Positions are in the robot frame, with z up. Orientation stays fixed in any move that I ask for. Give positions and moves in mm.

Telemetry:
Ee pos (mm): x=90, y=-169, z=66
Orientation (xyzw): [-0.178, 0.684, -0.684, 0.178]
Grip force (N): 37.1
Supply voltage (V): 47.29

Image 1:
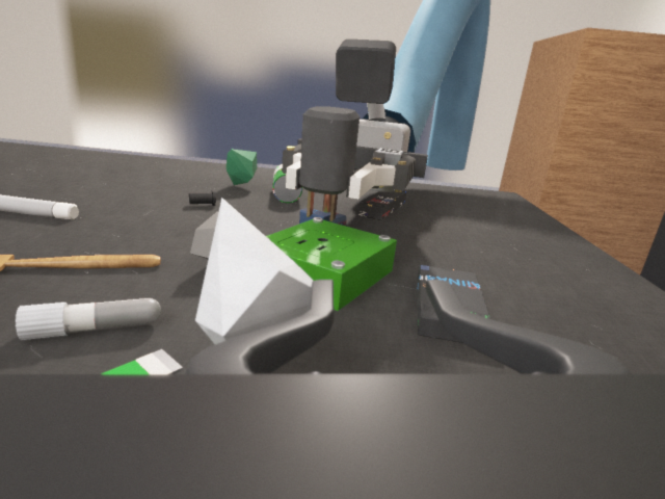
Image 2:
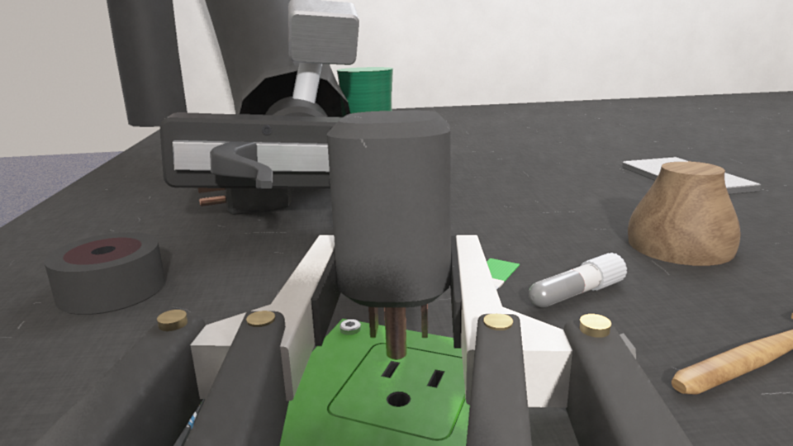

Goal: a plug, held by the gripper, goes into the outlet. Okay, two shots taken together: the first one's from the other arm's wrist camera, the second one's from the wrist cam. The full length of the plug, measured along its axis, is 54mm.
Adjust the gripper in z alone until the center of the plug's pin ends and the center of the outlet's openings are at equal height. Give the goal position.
x=90, y=-169, z=51
